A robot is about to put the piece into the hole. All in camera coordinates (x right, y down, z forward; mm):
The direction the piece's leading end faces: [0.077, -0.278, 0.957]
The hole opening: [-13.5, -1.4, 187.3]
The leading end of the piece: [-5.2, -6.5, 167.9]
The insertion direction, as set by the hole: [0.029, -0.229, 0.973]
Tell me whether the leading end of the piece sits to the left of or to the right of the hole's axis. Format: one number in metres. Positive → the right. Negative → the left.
+0.0088

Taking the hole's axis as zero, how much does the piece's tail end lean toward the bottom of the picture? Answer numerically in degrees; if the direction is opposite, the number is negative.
+3

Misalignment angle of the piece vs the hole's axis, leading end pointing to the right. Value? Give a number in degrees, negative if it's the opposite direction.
+3

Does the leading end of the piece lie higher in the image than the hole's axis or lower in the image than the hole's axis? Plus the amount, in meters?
higher, 0.0095 m
